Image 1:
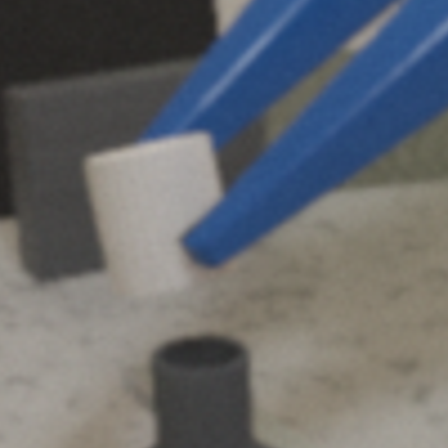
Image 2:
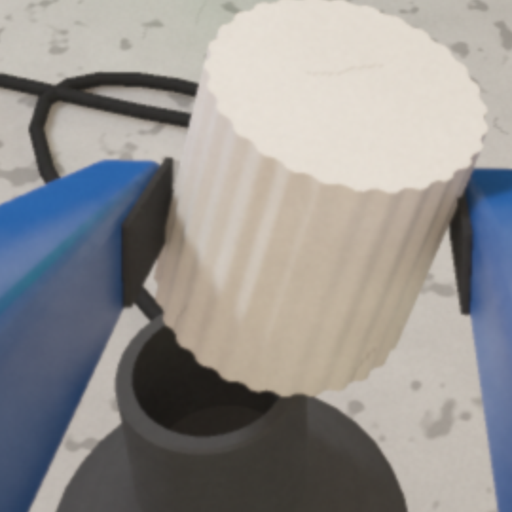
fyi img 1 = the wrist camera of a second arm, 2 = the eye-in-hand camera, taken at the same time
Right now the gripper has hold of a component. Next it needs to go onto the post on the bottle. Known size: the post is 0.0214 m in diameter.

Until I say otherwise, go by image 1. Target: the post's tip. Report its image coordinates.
[200, 353]
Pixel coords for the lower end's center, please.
[175, 280]
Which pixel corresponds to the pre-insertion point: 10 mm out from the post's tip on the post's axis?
[197, 309]
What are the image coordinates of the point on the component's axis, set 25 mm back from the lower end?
[150, 166]
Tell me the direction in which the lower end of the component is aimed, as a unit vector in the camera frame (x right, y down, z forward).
[0.22, 0.98, 0.00]
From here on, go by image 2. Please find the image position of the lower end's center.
[281, 290]
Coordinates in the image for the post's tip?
[210, 370]
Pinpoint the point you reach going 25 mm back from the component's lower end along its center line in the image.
[339, 118]
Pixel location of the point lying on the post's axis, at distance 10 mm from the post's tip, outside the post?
[203, 313]
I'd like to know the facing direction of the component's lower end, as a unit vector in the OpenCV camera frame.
[-0.27, 0.75, 0.60]
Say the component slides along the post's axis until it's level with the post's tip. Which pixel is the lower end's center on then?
[286, 372]
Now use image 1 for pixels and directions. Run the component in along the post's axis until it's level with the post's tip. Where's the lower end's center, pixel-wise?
[178, 341]
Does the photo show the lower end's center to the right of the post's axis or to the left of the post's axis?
left
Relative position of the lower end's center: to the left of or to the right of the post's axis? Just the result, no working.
left
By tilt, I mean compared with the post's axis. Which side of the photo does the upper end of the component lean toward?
The left.
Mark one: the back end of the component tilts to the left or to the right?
left
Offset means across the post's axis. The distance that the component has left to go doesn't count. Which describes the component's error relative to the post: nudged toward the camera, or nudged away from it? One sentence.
It's nudged away from the camera.
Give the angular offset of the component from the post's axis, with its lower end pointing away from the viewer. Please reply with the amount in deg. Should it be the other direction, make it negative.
-12
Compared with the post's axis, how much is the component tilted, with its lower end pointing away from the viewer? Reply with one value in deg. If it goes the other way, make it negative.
-12
